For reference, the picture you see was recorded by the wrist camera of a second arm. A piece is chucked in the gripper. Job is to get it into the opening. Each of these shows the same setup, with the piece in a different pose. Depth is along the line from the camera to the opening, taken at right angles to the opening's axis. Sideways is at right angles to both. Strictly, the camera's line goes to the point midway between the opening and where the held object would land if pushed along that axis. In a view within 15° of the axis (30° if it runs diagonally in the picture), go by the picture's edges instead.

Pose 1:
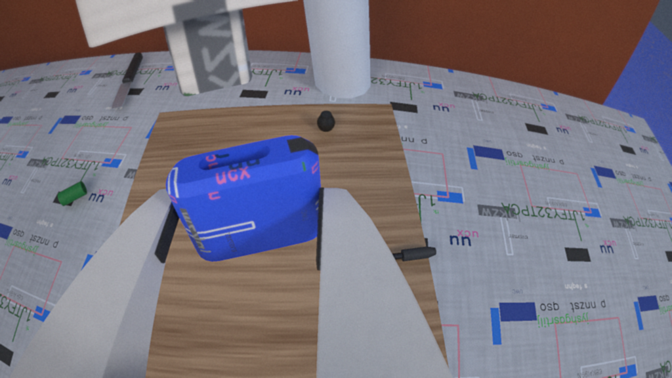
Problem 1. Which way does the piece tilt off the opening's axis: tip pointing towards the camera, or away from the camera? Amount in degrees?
0°
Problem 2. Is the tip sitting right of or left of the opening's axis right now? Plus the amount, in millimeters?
0.0 mm
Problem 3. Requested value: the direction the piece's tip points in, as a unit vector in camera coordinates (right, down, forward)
[0.02, 0.73, 0.69]

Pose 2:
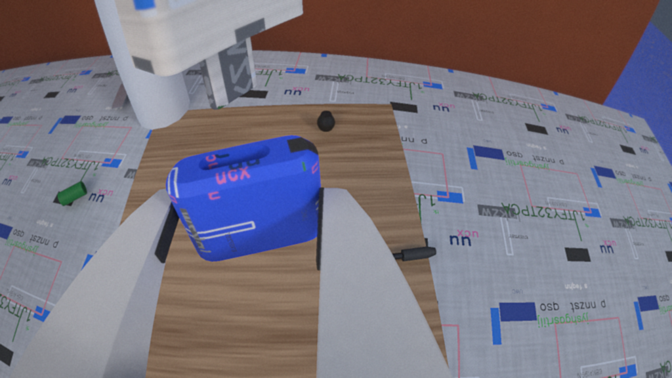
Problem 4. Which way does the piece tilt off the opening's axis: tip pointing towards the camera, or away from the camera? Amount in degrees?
2° away
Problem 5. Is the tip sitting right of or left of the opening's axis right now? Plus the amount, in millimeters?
3.6 mm right
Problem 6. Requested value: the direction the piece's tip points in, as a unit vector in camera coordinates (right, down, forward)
[0.01, 0.70, 0.71]
